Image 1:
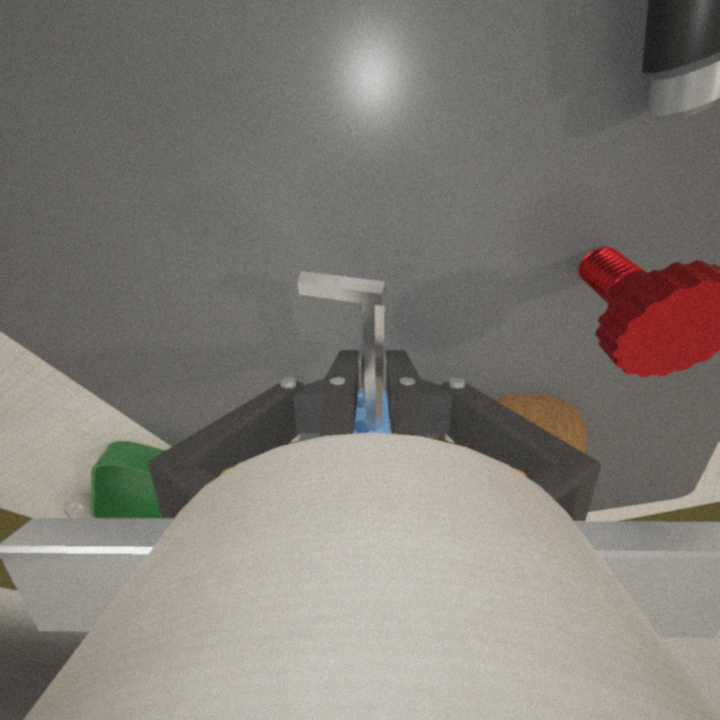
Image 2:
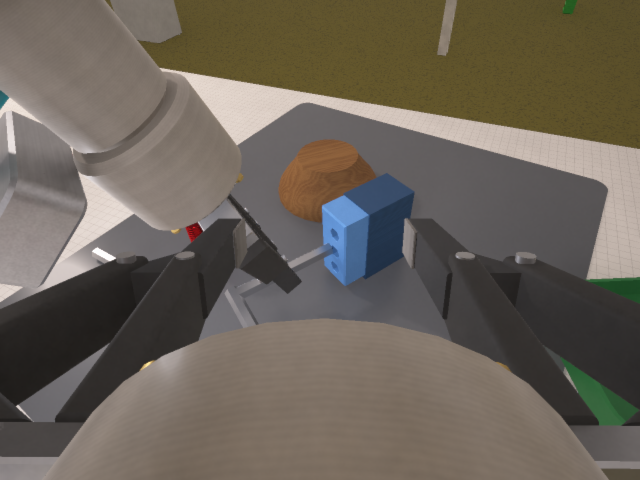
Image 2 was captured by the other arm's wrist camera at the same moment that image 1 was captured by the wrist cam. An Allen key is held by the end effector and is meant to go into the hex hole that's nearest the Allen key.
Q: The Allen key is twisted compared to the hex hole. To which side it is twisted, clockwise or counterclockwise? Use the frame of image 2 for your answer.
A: Clockwise
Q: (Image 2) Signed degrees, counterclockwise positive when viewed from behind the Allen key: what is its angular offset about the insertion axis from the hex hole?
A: -16
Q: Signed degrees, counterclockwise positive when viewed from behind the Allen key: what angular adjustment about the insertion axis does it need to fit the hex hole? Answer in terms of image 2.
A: +16
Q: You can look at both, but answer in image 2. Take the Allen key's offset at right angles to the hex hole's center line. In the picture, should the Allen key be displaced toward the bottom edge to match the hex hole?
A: Yes
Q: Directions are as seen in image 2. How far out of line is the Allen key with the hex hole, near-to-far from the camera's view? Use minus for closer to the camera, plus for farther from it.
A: +4 mm
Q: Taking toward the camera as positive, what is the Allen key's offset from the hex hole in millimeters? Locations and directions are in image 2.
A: -4 mm
